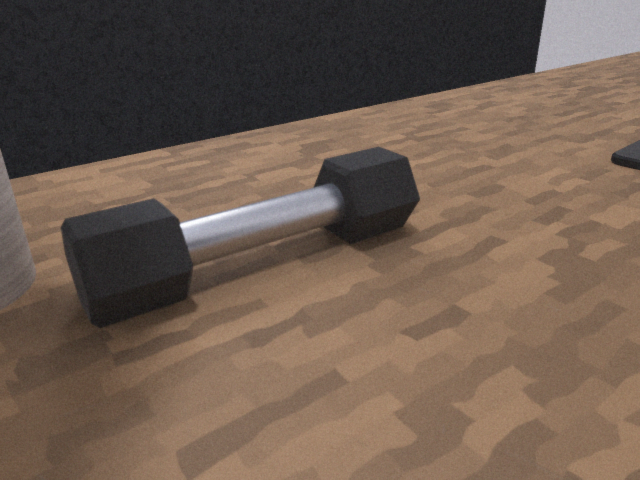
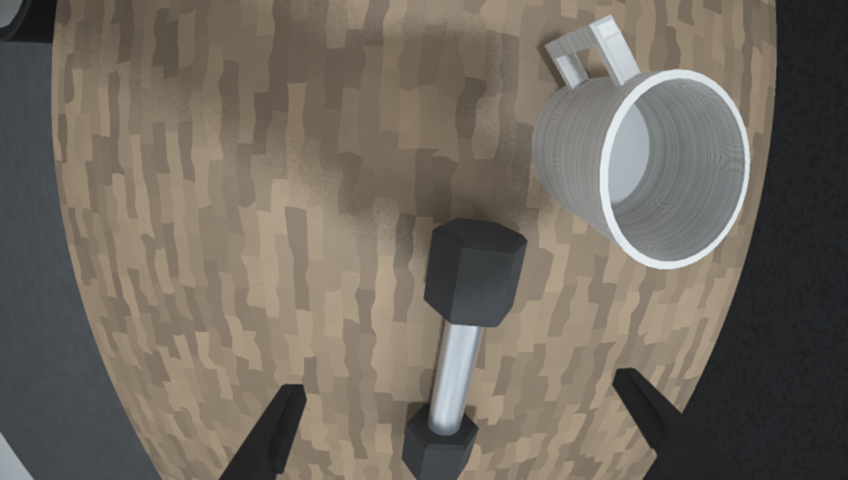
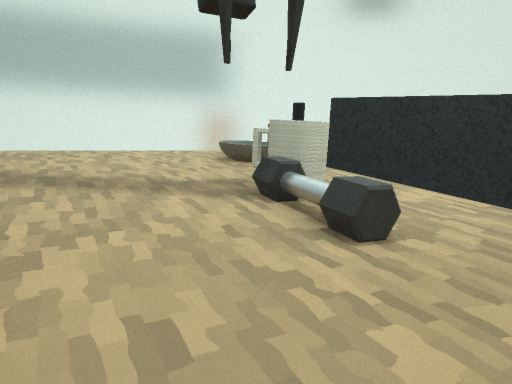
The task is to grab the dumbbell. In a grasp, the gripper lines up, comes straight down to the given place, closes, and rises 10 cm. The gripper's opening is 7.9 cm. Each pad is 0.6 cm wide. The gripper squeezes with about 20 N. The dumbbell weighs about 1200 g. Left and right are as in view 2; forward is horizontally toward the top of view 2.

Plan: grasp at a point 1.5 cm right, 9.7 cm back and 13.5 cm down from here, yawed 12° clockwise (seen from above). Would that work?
Yes.
